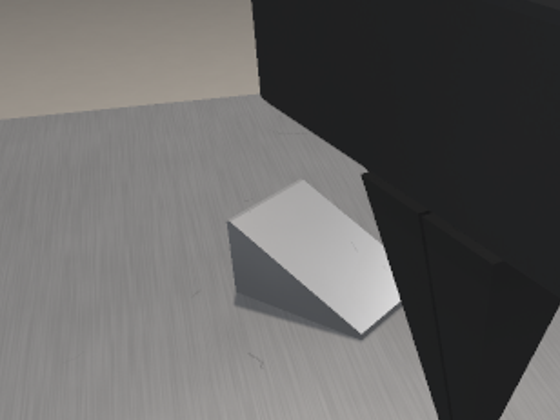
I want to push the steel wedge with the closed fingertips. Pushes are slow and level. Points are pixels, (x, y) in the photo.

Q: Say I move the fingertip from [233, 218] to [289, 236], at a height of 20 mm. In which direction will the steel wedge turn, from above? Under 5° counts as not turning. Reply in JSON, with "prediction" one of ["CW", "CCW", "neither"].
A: {"prediction": "neither"}
